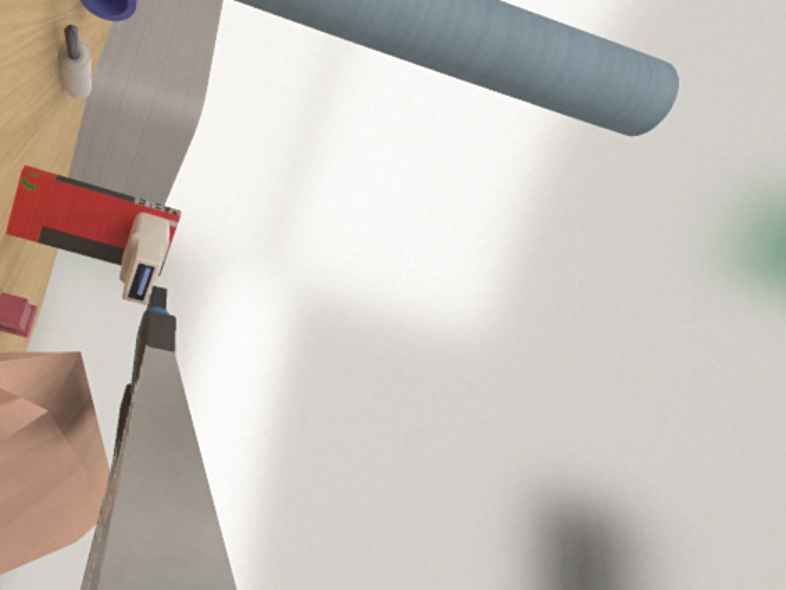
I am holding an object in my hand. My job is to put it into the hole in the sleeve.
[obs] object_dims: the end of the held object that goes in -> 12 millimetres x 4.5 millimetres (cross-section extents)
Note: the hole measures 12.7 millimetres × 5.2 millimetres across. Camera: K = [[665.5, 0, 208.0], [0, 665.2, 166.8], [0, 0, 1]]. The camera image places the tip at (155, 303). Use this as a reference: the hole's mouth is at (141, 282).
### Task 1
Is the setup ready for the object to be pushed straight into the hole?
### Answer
Not yet. Roll the object 3 deg clockwise, as seen from its rear end. Shift the object 5.0 mm left and 3.0 mm toward the camera. Then guide it straight in.

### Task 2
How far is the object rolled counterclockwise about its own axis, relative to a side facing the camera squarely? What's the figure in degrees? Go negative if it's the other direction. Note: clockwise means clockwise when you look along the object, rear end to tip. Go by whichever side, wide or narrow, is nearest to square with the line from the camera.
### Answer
-10
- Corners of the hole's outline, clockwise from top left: (138, 262), (155, 267), (143, 301), (127, 297)
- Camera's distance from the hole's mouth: 20.8 cm
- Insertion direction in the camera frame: [-0.03, -0.36, 0.93]
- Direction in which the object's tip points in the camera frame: [-0.03, -0.36, 0.93]
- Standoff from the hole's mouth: 6.3 mm
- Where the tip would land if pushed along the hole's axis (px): (156, 292)
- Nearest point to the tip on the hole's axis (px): (139, 293)
